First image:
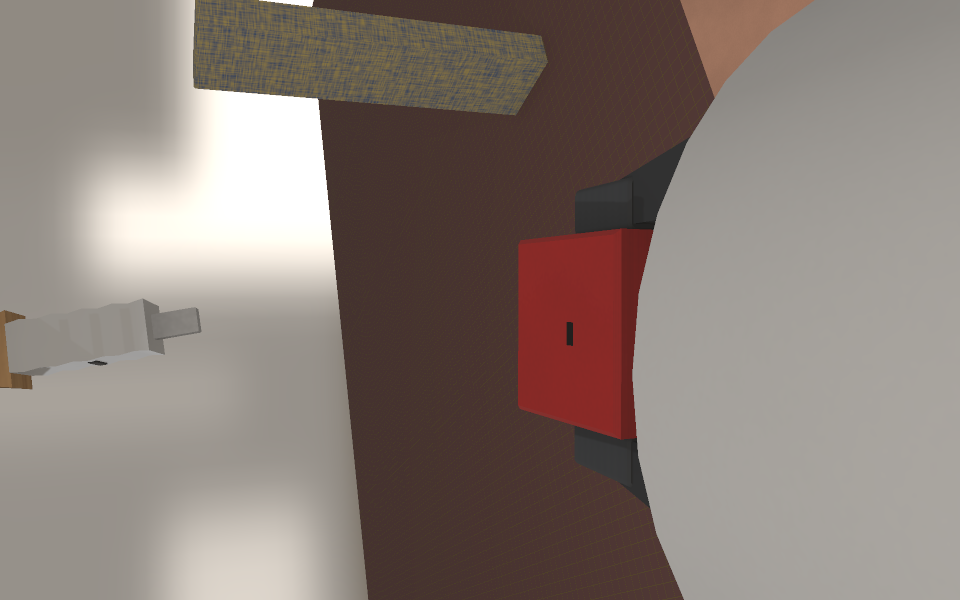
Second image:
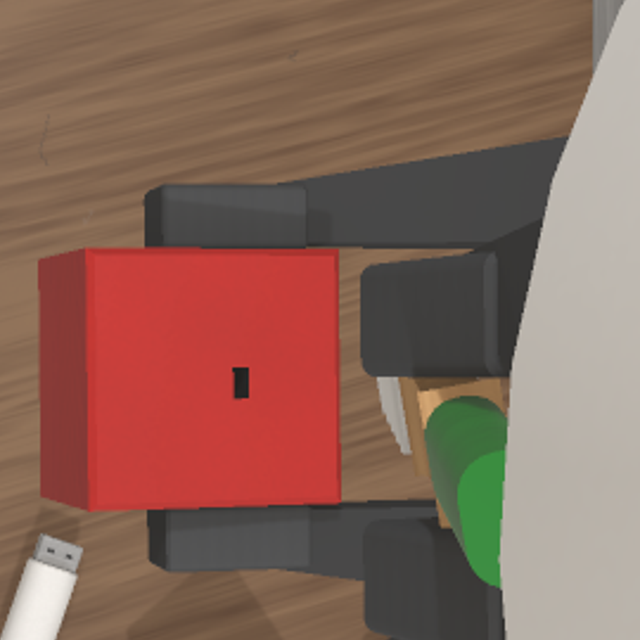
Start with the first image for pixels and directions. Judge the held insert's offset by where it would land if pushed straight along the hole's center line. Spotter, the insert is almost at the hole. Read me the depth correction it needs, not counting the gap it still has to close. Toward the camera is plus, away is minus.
+3.3 mm
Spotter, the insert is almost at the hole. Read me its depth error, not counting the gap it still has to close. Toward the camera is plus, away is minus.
-3.3 mm
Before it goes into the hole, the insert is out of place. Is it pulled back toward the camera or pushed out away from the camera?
Pushed out
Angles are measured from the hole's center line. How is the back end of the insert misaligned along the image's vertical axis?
Tilted down
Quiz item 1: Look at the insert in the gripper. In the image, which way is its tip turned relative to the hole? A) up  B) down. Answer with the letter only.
A
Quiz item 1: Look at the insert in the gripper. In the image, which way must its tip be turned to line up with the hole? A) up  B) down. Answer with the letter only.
B
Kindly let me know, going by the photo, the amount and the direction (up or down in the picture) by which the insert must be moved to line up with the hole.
Down, 3.4 mm
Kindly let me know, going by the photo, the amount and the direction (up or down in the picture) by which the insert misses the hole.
Up, 3.4 mm
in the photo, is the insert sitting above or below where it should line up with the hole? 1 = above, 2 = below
1
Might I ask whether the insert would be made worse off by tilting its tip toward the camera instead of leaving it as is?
Yes
